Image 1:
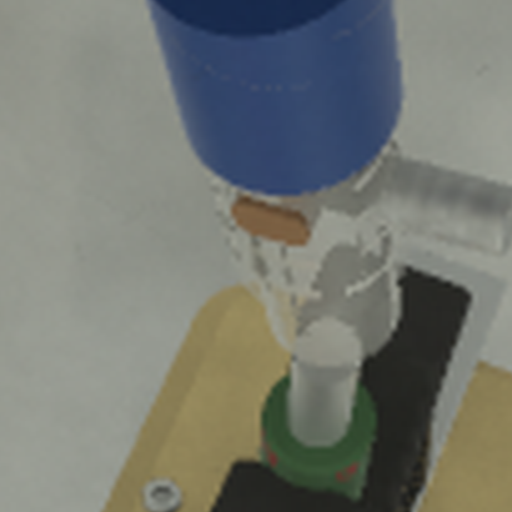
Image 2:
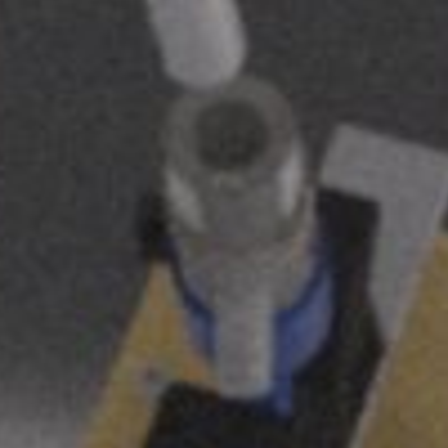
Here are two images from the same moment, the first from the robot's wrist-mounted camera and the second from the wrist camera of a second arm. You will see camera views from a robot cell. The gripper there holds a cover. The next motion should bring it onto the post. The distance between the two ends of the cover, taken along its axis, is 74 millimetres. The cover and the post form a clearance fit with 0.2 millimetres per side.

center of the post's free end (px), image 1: (327, 351)
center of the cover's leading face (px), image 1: (333, 308)
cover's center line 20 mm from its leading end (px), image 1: (305, 169)
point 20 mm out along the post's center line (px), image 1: (339, 260)
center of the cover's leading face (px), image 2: (228, 135)
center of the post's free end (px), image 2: (205, 53)
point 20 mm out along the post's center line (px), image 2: (242, 197)
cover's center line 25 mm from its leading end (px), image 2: (246, 242)
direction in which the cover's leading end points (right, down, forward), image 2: [-0.16, -0.21, -0.97]
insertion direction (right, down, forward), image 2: [-0.23, -0.37, -0.90]
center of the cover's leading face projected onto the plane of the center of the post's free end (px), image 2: (207, 54)
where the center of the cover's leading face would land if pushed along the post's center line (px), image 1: (327, 354)

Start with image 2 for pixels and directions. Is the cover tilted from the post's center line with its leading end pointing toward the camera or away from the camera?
toward

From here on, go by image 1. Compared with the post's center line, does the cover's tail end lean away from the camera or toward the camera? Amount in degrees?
7 deg away

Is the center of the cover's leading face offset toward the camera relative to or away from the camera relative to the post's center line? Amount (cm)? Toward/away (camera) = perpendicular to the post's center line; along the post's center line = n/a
0.02 cm toward

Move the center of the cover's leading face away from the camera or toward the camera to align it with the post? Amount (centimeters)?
0.02 cm away
